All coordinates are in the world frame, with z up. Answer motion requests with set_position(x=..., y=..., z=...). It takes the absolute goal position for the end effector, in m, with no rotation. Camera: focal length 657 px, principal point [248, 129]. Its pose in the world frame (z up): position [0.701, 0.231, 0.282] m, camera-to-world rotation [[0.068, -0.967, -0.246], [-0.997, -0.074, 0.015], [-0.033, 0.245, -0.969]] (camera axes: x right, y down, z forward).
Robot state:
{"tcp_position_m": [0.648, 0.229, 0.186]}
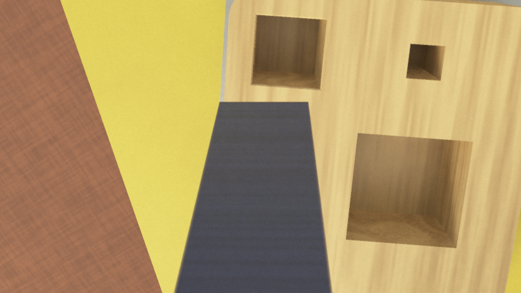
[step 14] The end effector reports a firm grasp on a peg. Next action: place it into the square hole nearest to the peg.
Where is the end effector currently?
[0.648, 0.229, 0.186]

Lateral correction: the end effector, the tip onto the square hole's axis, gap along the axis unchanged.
set_position(x=0.662, y=0.222, z=0.186)
